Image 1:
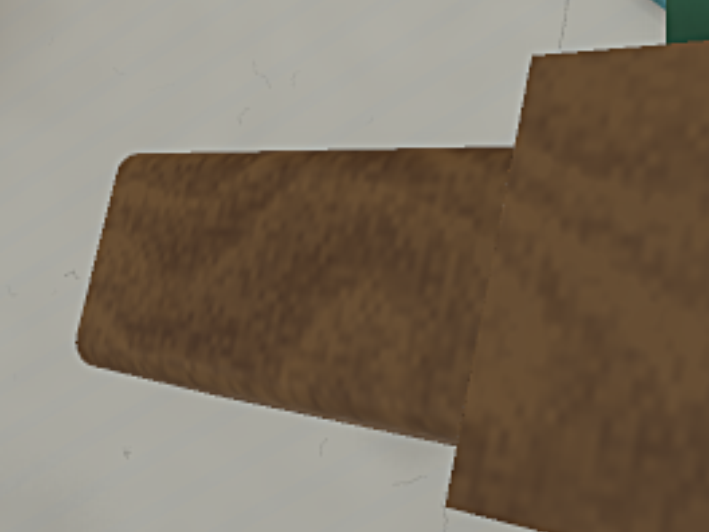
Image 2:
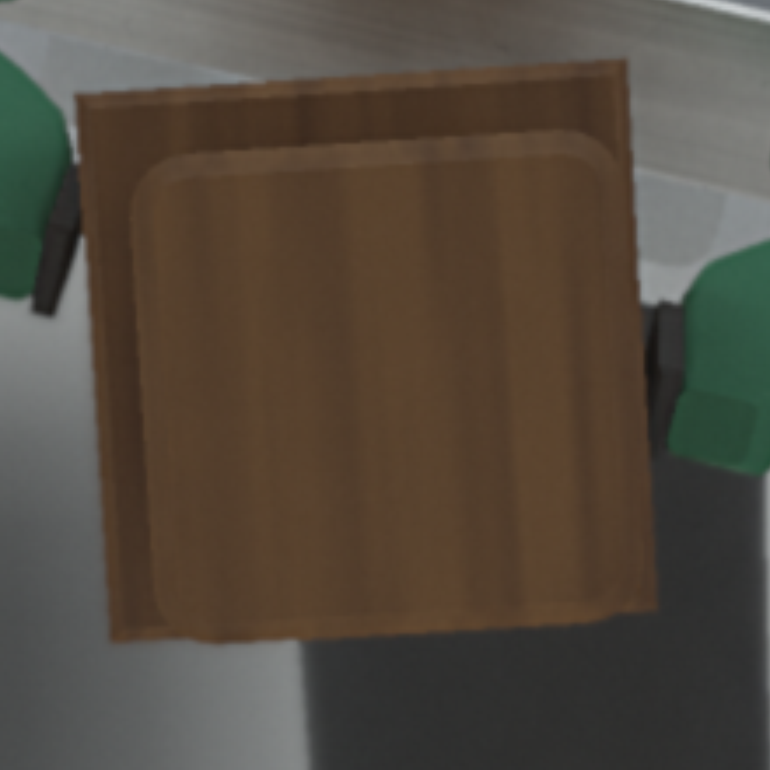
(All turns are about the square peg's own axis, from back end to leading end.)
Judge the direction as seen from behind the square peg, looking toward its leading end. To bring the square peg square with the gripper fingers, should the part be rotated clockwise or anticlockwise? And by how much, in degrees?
anticlockwise, 17°
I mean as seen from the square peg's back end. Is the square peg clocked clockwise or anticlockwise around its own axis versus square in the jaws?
clockwise
